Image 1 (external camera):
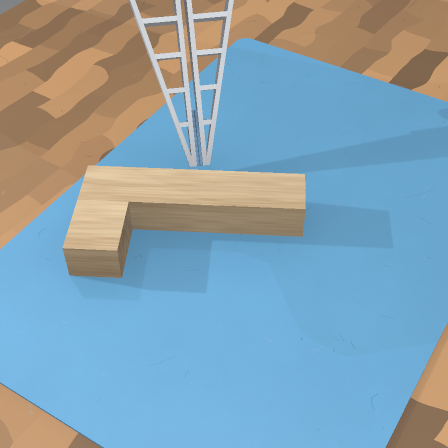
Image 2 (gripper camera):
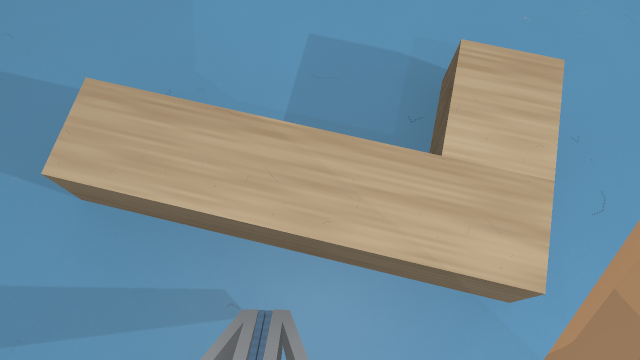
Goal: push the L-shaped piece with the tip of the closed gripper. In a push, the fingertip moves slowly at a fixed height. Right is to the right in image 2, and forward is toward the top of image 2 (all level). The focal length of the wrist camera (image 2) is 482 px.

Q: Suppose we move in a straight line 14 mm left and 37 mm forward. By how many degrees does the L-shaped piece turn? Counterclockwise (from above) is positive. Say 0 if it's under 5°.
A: -17
